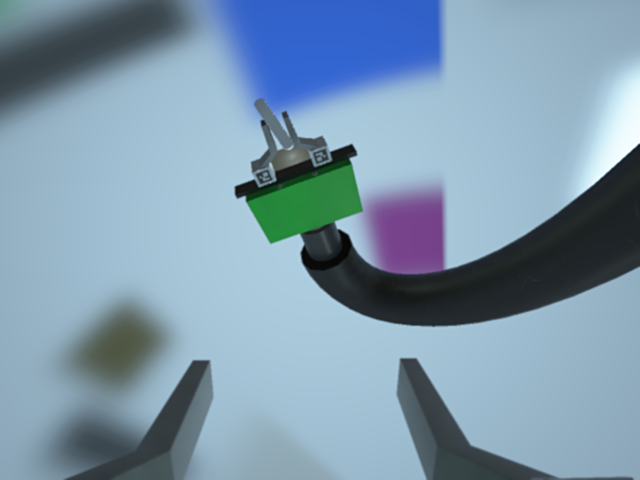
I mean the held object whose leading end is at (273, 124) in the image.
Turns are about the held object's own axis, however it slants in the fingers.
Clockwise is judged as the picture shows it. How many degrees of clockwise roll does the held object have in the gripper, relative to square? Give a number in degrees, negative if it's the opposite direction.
-15
